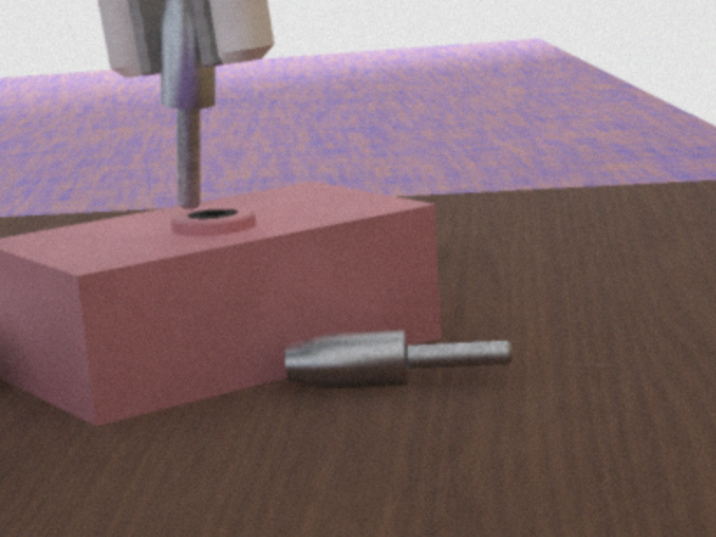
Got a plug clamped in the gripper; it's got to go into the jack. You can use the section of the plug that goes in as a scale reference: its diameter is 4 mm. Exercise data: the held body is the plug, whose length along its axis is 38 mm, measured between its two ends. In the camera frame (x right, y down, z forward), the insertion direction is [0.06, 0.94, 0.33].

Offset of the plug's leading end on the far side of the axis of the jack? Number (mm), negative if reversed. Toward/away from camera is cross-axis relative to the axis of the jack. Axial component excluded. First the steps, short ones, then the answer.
Tip at (189, 206), jack at (212, 213)
Gap along the axis ≈ 2.2 mm
Pushed straight in, it lands at (190, 219)
Its miss has a component of 3.4 px towards the camera
Scale that way ≈ 1.05 px/mm
Offset = 3.4 / 1.05 = 3.2 mm
Answer: -3.2

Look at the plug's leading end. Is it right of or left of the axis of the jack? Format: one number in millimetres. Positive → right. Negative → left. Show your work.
Tip at (189, 206), jack at (212, 213)
Gap along the axis ≈ 2.2 mm
Pushed straight in, it lands at (190, 219)
Its miss has a component of 22.9 px left
Scale that way ≈ 5.71 px/mm
Offset = 22.9 / 5.71 = 4.0 mm
Answer: -4.0

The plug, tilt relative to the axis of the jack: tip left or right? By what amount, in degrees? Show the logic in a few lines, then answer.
Tip at (189, 206)
30 mm back along its center line: (187, 31)
If it were straight, that would be at (171, 30)
The difference has a component of 16.3 px right
At about 5.99 px/mm, that's 16.3 / 5.99 = 2.7 mm
Its rear end leans asin(2.7 / 30) = 5° that way, so its tip points left
Answer: Left, 5 degrees

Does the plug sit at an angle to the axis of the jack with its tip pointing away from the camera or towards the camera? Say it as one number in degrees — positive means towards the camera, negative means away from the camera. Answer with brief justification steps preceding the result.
If it were straight, the plug would be seen about 80° from end-on
It's seen about 75° from end-on
Its rear end leans 80 - 75 = 5° towards the camera, so its tip points away from the camera
Answer: -5
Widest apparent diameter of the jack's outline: 27 px
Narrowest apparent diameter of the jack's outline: 5 px
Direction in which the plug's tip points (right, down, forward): [-0.04, 0.92, 0.40]
